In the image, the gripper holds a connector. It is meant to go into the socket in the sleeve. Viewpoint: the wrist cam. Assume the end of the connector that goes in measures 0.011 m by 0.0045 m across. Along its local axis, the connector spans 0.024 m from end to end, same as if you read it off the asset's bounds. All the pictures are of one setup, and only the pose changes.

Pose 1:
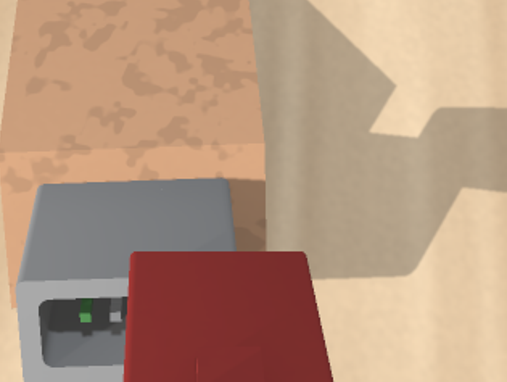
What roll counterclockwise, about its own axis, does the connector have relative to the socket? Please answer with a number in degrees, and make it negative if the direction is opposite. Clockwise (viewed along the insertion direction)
-2.3
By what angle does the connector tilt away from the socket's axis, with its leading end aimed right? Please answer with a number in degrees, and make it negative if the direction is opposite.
0.0
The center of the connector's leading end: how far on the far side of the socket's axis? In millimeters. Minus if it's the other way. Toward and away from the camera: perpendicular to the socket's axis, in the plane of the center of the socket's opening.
-4.2
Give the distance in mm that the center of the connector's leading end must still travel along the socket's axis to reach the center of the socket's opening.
0.8 mm

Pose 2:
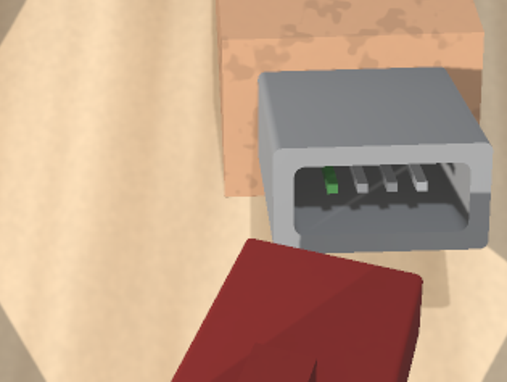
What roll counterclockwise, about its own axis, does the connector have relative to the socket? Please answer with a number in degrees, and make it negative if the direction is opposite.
-1.8
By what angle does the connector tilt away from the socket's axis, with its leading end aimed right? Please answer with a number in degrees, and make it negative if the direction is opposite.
20.7
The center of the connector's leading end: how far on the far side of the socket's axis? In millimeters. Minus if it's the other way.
1.3
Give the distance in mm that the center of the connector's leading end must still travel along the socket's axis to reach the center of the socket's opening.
5.5 mm

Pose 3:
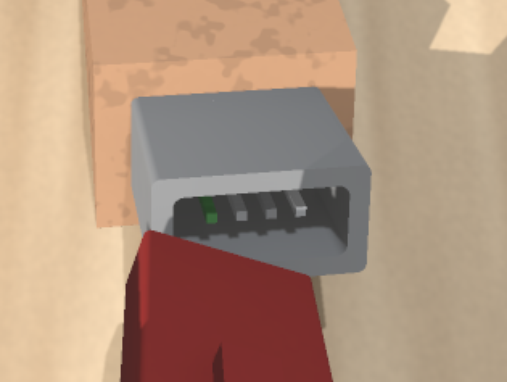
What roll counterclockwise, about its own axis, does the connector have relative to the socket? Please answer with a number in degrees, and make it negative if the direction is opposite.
-18.1
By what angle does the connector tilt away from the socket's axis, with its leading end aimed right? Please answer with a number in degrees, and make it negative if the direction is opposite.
7.5
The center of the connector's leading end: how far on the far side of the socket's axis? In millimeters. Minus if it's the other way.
1.1
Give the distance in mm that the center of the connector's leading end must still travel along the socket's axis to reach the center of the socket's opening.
2.0 mm

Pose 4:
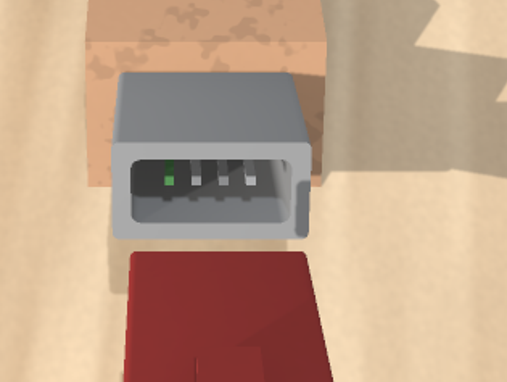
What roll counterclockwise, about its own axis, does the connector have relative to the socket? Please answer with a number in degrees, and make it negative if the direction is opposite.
0.0
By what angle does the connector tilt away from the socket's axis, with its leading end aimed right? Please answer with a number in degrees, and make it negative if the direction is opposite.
0.0
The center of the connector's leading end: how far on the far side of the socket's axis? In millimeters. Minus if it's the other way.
0.0
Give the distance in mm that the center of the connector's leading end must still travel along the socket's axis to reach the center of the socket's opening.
10.6 mm

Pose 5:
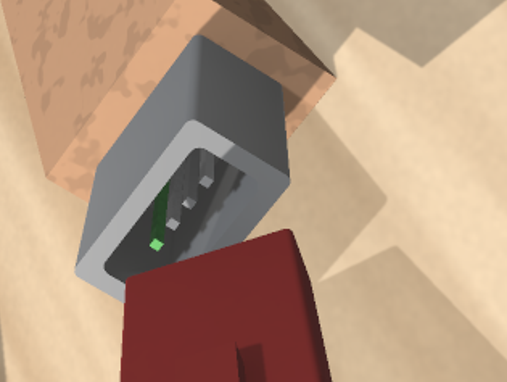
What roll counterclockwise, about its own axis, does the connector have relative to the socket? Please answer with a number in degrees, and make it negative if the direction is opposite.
-37.4
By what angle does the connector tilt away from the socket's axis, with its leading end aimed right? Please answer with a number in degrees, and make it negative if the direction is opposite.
-3.3
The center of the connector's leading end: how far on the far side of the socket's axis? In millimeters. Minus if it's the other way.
1.8
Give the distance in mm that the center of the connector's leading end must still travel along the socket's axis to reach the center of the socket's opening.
2.6 mm

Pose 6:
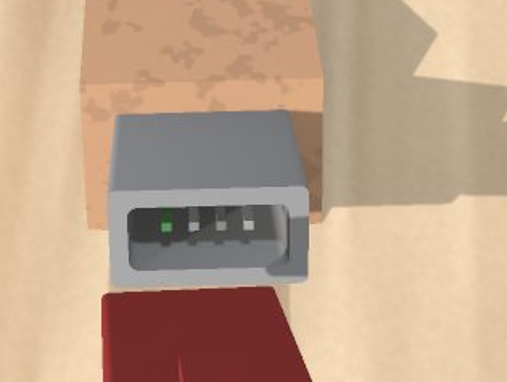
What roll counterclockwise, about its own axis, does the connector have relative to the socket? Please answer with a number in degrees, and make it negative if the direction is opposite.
-1.7
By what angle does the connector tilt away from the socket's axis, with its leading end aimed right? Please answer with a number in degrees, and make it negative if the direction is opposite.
-5.1
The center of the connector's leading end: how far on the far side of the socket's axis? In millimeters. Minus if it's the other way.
-0.1
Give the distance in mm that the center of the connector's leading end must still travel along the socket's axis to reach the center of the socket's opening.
9.5 mm
